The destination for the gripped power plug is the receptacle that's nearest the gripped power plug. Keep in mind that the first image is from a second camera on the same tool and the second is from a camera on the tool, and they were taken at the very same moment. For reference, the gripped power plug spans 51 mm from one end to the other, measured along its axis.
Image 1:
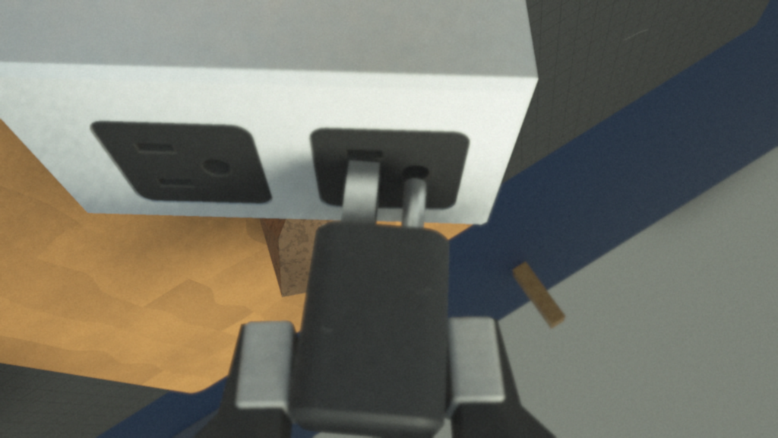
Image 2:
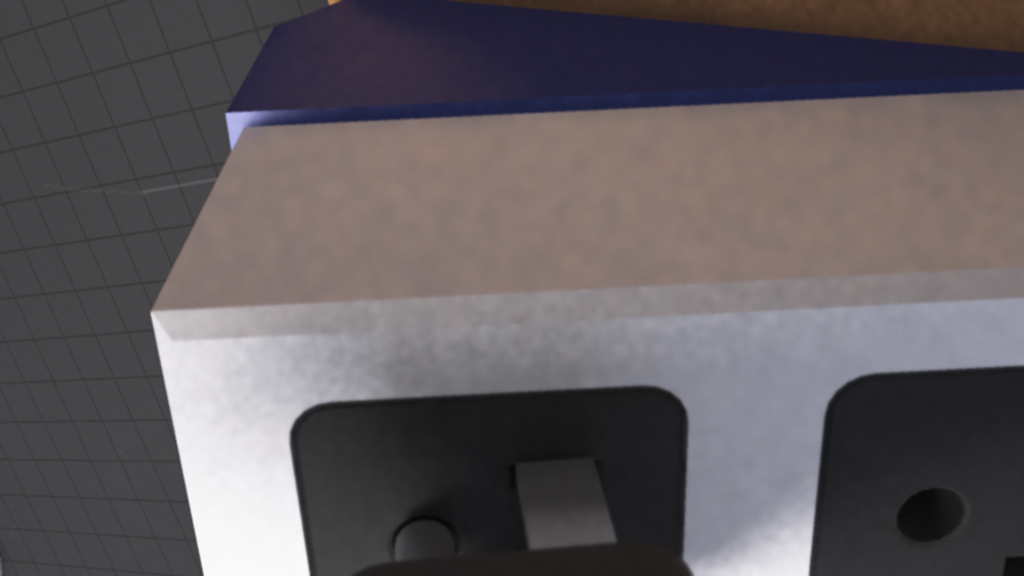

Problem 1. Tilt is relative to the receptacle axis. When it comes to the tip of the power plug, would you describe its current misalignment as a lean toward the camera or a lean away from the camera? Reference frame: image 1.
Toward
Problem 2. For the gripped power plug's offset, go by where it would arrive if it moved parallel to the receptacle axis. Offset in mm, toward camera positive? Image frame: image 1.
-1.5 mm
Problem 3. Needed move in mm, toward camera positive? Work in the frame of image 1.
1.5 mm
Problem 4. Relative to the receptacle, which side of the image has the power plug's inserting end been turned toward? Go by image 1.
Right
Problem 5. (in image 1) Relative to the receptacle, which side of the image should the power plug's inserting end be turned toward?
Left
